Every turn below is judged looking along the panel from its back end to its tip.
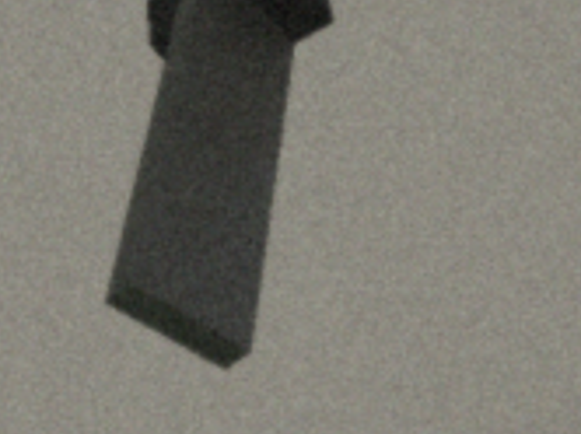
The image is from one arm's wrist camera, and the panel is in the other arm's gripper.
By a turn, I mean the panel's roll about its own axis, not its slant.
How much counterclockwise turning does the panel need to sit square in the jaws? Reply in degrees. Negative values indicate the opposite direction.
20
